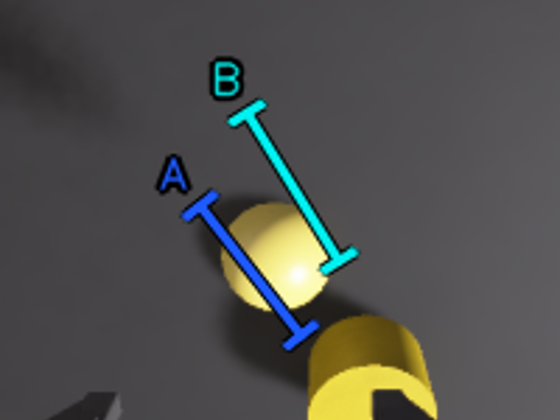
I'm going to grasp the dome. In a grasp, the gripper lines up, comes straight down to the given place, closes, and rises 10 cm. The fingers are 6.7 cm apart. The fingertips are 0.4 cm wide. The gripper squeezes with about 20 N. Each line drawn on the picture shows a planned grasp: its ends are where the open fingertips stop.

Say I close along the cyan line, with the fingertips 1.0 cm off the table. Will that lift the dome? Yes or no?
No
